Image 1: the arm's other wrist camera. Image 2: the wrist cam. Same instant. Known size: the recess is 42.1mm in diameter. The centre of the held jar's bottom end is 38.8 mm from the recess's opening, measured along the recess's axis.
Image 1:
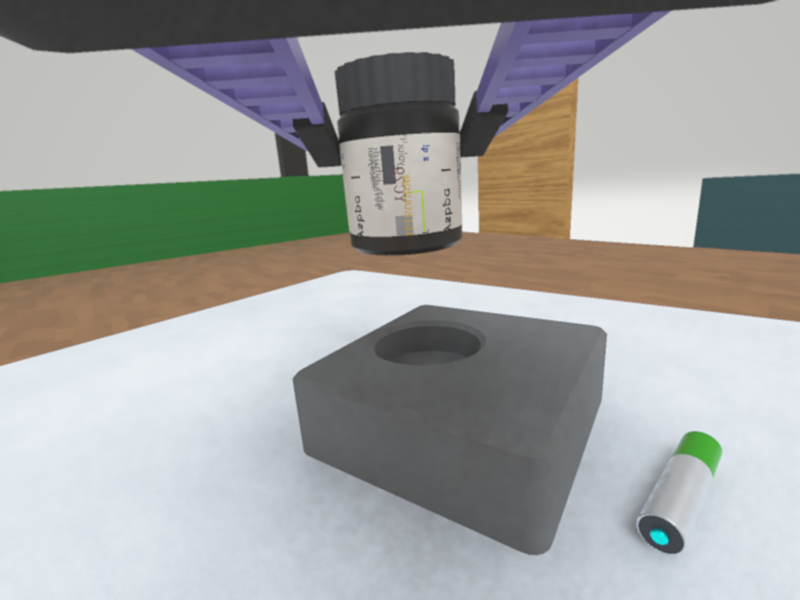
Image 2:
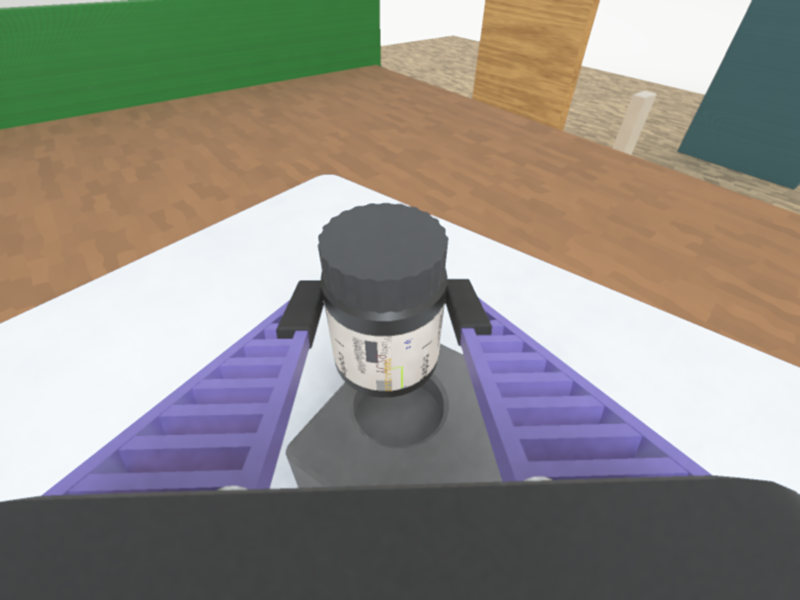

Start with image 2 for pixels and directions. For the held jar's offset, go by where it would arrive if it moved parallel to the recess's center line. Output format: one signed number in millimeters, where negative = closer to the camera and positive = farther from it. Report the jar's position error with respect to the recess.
-5
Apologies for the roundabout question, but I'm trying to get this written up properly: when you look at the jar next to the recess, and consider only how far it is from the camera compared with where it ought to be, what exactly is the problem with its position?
It's too close to the camera
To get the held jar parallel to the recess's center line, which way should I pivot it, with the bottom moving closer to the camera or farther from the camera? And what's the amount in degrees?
2 deg closer
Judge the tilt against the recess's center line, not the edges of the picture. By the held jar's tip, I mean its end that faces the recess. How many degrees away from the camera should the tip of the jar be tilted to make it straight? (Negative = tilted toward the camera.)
-2°
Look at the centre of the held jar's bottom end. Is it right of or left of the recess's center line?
Left
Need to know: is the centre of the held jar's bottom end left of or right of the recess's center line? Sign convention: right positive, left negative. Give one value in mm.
-5
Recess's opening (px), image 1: [426, 339]
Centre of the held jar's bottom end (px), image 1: [407, 244]
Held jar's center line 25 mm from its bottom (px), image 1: [401, 171]
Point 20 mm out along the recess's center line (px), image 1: [424, 290]
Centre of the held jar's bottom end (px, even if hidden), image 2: [386, 355]
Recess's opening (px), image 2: [398, 401]
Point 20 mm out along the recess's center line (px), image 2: [399, 374]
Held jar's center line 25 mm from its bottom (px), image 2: [385, 310]
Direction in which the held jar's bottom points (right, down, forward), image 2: [-0.01, 0.71, 0.71]
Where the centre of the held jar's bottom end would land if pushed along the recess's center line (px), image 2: [387, 410]
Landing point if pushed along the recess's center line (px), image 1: [413, 345]
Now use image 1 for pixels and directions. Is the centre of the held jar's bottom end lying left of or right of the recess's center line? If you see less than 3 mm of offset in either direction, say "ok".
Left
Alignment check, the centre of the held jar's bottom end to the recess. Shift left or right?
Right
